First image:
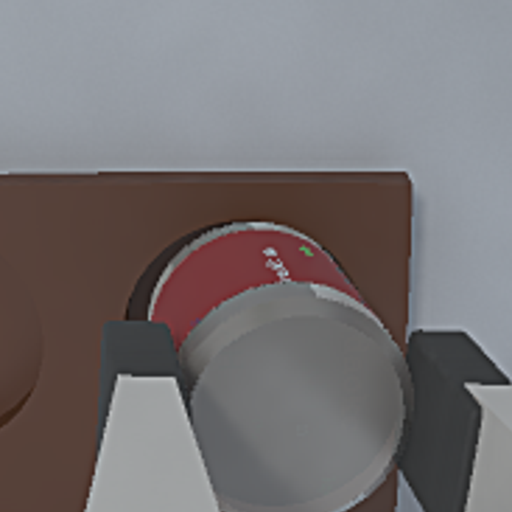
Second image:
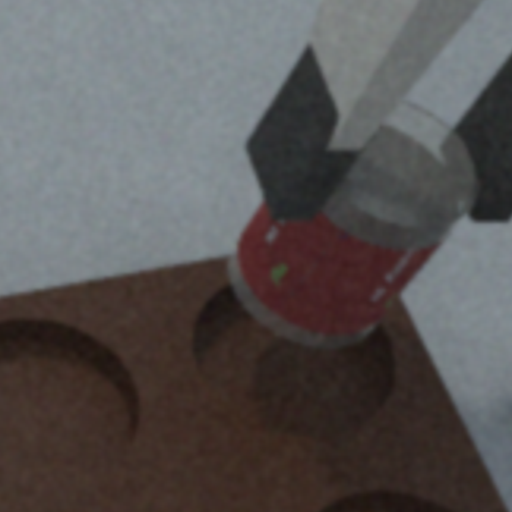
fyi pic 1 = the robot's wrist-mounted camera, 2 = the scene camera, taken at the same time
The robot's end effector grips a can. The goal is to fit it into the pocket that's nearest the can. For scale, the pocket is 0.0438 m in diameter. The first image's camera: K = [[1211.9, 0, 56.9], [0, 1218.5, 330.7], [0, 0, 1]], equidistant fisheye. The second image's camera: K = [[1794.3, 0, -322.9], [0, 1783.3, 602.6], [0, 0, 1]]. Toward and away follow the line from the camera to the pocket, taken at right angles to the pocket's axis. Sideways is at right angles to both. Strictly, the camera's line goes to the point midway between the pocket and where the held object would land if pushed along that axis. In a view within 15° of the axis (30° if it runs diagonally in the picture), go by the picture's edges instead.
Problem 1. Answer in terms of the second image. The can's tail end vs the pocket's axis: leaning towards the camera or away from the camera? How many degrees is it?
Away, 6°

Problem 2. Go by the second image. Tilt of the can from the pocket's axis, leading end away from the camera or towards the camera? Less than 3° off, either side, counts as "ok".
Towards

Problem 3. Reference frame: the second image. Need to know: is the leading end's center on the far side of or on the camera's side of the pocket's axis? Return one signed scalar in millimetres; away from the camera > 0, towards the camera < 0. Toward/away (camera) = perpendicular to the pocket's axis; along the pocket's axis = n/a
6.5

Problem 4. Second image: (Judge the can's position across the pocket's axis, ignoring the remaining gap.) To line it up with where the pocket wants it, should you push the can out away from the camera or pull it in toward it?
Pull in

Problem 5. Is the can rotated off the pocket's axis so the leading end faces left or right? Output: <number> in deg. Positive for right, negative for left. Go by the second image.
-7

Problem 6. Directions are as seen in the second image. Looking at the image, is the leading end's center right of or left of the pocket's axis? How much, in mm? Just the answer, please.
Left, 5.0 mm

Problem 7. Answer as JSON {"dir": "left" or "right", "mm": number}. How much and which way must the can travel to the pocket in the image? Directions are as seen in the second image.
{"dir": "right", "mm": 5.0}
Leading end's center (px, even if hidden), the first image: (248,318)
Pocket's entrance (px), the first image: (245,340)
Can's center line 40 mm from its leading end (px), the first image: (293,416)
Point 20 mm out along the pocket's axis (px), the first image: (243,383)
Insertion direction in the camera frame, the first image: [0.16, -0.33, 0.93]
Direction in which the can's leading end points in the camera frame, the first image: [-0.01, -0.34, 0.94]
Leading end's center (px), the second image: (299,288)
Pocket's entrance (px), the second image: (293,352)
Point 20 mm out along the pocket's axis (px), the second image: (323,297)
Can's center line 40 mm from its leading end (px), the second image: (395,160)
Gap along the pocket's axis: 12.0 mm
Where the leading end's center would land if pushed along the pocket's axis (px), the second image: (282,322)
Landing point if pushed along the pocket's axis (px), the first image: (249,296)
